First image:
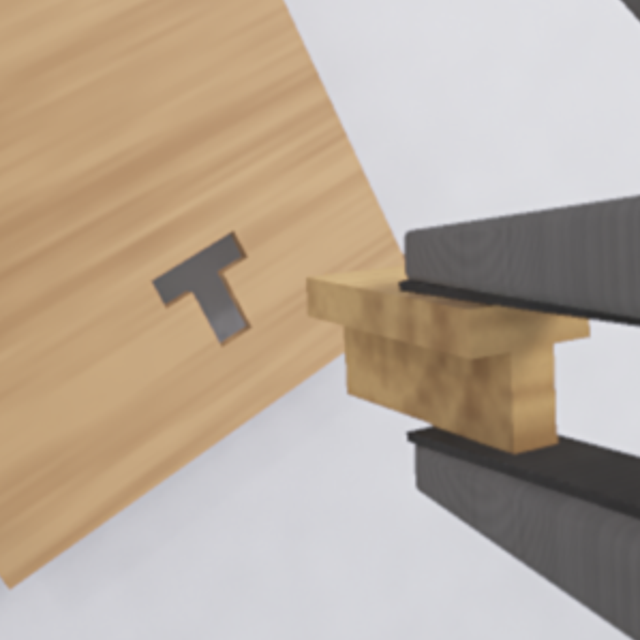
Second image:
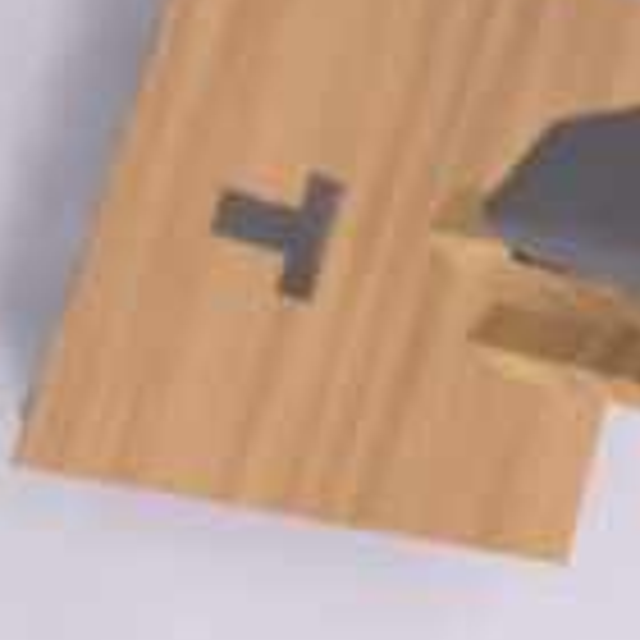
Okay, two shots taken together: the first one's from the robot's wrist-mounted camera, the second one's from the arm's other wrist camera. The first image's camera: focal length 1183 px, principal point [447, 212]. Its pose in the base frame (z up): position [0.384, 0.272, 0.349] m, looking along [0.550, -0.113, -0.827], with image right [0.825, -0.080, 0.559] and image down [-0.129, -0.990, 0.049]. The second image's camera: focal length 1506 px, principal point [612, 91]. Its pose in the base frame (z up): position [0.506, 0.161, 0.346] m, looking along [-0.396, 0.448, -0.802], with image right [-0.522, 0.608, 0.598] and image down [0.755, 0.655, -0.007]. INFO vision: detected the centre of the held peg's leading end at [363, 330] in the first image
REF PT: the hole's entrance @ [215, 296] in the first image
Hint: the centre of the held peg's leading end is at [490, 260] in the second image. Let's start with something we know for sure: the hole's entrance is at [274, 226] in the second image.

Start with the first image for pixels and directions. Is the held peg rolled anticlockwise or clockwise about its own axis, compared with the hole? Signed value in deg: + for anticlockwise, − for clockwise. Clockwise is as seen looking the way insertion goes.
-25

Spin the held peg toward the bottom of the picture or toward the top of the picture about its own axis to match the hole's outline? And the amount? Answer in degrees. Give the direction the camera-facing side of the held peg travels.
Down, 25 deg

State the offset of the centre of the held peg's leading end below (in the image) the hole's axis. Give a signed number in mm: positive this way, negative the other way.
-1

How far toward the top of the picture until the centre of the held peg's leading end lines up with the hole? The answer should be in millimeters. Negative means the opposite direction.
-1

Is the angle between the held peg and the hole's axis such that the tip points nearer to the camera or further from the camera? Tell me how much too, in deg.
0 deg

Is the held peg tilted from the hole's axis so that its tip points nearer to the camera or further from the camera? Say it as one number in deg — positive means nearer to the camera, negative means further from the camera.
0

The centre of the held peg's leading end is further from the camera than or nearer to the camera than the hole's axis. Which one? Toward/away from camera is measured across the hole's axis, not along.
Nearer
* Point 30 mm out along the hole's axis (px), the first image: [292, 317]
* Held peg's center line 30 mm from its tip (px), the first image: [491, 364]
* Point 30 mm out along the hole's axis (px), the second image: [378, 242]
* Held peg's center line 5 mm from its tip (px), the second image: [515, 264]
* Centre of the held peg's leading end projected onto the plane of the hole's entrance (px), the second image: [282, 228]
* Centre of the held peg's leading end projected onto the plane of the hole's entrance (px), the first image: [211, 290]
